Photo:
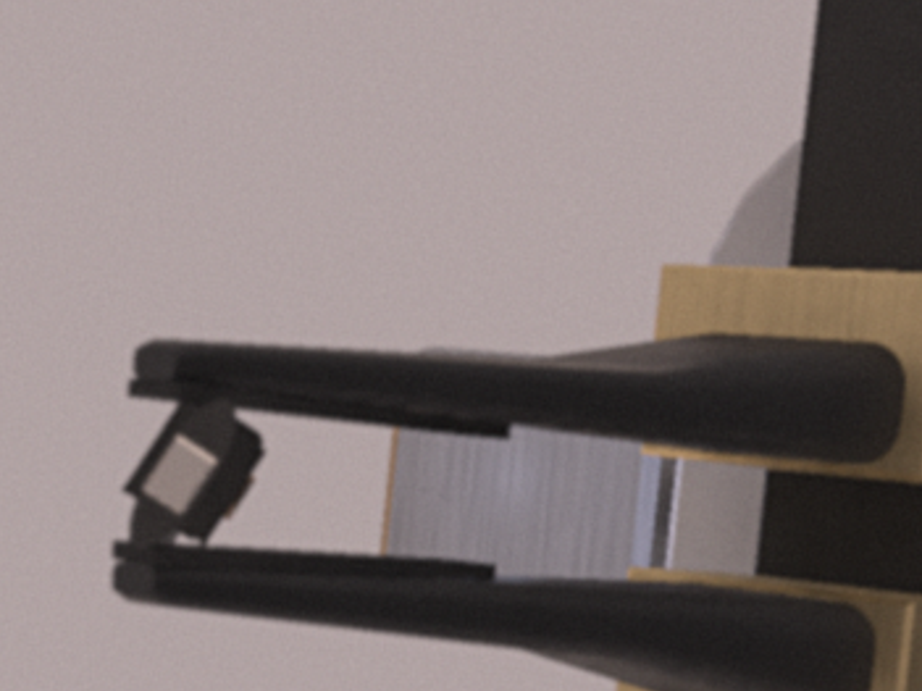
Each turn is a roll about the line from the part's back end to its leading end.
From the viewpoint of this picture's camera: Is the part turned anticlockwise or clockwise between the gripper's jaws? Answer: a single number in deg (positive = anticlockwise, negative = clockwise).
-28
